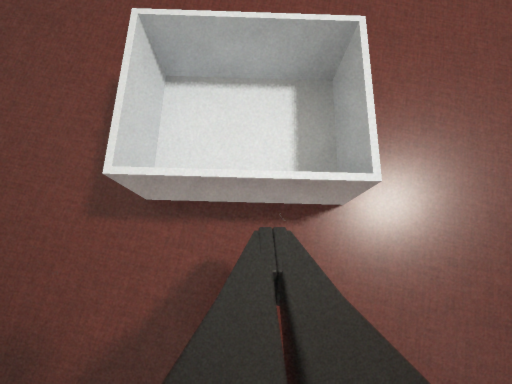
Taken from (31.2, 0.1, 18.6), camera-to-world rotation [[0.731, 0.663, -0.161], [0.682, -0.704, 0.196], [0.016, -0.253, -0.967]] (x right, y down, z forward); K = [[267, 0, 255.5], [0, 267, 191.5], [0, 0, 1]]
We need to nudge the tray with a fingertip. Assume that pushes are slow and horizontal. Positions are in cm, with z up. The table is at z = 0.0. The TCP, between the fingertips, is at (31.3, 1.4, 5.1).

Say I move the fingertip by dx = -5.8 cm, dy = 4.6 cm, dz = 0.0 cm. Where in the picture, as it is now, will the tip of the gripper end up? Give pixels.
(249, 112)

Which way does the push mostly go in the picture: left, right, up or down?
up

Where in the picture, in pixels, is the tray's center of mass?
(247, 120)

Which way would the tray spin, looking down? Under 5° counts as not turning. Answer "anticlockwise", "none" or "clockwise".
none

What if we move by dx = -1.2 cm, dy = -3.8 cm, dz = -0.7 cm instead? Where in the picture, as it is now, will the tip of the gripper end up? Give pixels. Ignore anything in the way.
(201, 284)

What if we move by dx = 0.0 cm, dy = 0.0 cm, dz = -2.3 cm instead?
(268, 246)

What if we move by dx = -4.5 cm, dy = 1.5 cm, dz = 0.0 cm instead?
(228, 163)

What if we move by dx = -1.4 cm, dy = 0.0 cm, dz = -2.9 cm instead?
(251, 230)

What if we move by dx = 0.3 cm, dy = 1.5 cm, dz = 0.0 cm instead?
(295, 224)

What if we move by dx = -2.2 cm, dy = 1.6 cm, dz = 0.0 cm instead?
(261, 190)
